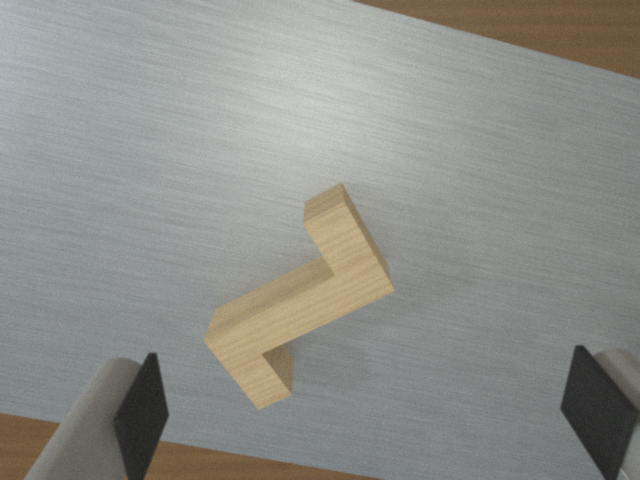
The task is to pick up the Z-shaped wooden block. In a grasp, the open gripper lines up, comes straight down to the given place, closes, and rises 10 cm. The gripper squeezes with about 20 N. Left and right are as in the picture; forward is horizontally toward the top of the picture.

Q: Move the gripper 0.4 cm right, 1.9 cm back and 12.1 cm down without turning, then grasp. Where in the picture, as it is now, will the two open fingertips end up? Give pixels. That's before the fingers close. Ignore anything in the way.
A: (252, 245) and (447, 241)

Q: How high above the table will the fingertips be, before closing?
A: 1.2 cm

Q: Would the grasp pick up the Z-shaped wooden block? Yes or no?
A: Yes

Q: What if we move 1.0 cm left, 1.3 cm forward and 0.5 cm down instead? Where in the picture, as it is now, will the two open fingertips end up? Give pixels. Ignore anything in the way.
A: (120, 324) and (524, 317)

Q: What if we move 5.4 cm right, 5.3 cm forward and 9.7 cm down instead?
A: (363, 102) and (614, 96)

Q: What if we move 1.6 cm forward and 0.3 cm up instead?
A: (149, 337) and (588, 329)

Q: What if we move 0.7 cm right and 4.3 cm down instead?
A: (224, 293) and (522, 287)

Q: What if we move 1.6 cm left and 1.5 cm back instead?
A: (110, 431) and (490, 425)

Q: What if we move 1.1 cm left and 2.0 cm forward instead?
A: (102, 313) and (535, 305)

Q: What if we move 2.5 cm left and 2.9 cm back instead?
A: (83, 471) and (446, 465)
